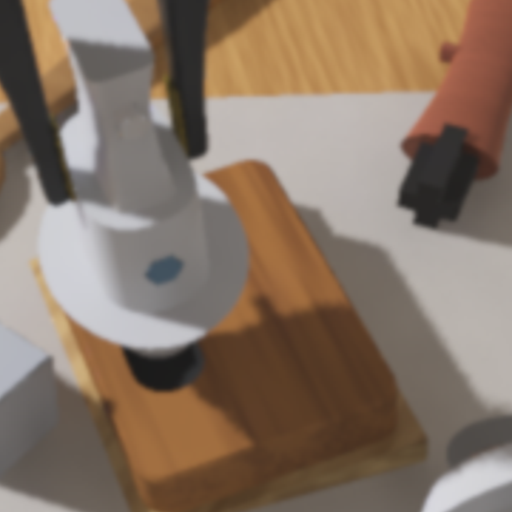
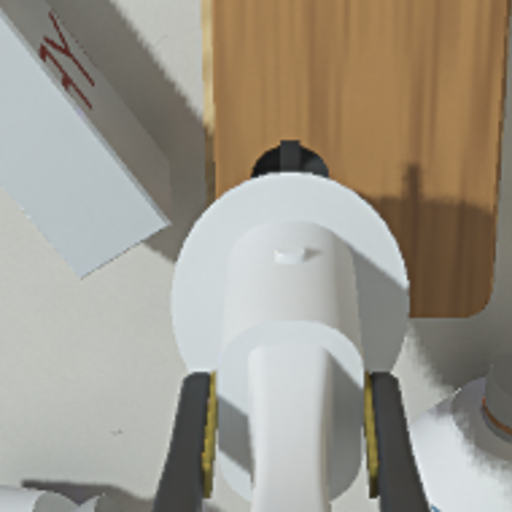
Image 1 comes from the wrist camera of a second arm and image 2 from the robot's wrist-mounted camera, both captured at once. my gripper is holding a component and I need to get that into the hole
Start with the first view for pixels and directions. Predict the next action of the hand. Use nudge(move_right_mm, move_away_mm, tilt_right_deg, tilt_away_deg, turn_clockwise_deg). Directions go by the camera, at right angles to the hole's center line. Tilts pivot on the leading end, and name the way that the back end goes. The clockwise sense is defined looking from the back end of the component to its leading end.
nudge(0.0, 0.1, 0, 0, 0)
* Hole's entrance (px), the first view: (162, 353)
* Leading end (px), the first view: (155, 319)
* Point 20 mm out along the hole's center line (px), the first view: (147, 276)
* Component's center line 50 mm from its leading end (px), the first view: (114, 100)
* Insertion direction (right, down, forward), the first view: [0.17, 0.66, 0.73]
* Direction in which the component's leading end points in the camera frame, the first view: [0.17, 0.66, 0.73]
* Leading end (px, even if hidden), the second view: (289, 227)
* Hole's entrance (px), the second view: (290, 192)
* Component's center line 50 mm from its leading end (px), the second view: (291, 508)
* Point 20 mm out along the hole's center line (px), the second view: (290, 272)
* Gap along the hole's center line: 9.1 mm
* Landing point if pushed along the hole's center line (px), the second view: (289, 192)
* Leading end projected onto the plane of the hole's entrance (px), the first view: (162, 353)
